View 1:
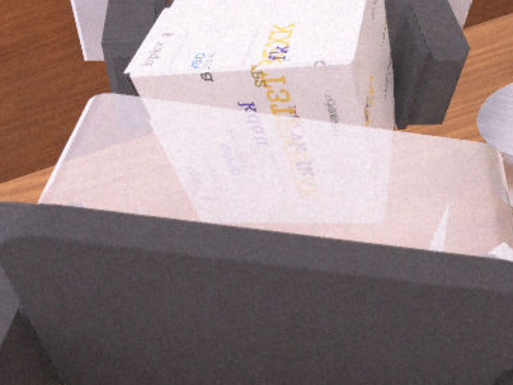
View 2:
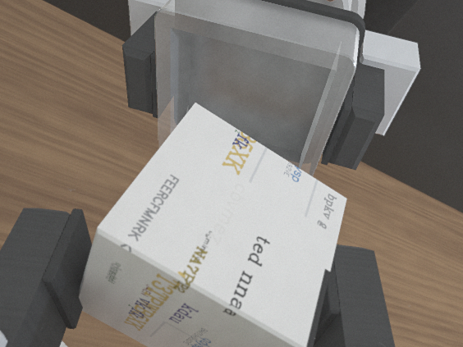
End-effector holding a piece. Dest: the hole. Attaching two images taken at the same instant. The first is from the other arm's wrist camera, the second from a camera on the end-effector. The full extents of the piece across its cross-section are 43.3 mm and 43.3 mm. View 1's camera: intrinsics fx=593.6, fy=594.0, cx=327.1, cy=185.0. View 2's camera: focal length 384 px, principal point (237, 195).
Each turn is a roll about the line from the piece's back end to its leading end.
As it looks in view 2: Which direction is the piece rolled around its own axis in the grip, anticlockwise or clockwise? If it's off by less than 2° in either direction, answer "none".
Clockwise
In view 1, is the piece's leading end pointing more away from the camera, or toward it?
Toward
